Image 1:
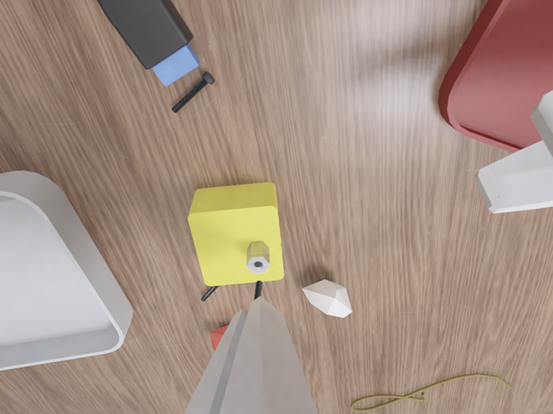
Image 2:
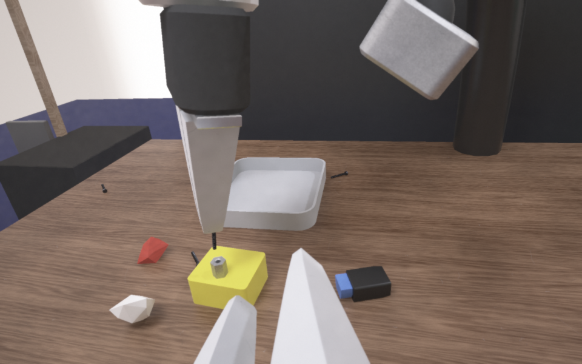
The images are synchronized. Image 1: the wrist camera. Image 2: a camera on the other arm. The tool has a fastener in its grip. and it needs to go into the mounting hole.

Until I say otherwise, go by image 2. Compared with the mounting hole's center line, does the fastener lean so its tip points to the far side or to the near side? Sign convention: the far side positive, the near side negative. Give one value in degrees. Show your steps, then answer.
If it were straight, the fastener would be seen about 55° from end-on
It's seen about 56° from end-on
Its rear end leans 56 - 55 = 1° to the far side, so its tip points to the near side
So: -1

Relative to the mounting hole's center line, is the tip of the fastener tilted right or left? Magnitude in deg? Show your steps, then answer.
Tip at (214, 248)
10 mm back along its center line: (214, 237)
If it were straight, that would be at (212, 237)
The difference has a component of 1.8 px right
At about 1.45 px/mm, that's 1.8 / 1.45 = 1.2 mm
Its rear end leans asin(1.2 / 10) = 7° that way, so its tip points left
So: 7° left

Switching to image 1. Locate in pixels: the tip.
(259, 282)

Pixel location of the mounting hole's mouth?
(258, 265)

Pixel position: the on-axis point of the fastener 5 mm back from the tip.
(258, 289)

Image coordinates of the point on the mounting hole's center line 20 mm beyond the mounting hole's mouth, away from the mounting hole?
(258, 296)

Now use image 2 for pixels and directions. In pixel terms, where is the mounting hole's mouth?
(217, 260)

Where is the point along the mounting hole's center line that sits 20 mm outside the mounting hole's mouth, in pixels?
(213, 238)

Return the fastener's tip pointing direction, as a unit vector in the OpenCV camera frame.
[-0.05, 0.91, 0.41]

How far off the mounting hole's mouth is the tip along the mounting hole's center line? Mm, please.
11.4 mm

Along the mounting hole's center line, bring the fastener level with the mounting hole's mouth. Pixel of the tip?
(217, 261)

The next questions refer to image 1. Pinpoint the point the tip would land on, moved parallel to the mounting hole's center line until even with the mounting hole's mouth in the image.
(259, 265)

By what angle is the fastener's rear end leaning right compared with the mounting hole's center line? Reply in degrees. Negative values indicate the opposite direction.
-5
